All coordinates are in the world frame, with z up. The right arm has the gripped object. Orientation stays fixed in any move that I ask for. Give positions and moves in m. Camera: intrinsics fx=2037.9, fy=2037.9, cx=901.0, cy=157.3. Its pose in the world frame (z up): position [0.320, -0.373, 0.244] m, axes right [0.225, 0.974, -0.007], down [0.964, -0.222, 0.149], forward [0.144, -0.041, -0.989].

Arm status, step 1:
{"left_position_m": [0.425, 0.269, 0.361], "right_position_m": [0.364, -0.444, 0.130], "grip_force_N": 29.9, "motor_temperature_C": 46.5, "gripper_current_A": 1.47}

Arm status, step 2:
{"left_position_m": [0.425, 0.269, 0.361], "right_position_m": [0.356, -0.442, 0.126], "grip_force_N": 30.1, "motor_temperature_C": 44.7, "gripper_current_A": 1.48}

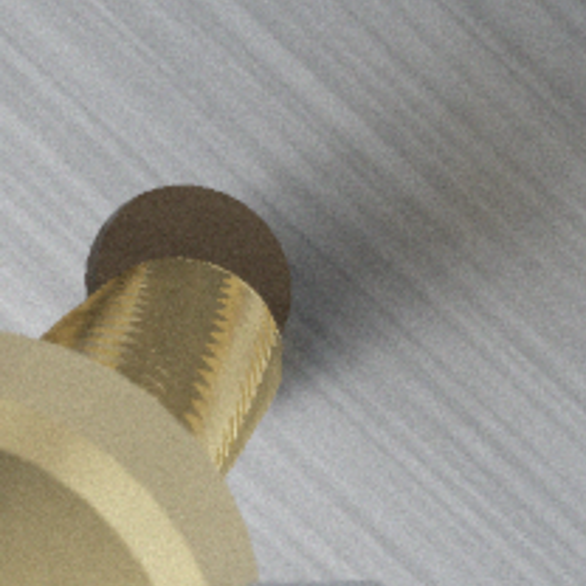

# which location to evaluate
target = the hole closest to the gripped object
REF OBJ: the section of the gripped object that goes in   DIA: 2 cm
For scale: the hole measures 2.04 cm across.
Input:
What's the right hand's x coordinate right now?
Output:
0.356 m
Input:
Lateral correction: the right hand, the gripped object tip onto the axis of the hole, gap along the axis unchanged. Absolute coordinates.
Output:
[0.350, -0.440, 0.126]
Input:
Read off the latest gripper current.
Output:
1.48 A
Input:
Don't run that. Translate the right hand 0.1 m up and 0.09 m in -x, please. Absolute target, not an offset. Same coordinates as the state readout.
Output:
[0.266, -0.442, 0.226]
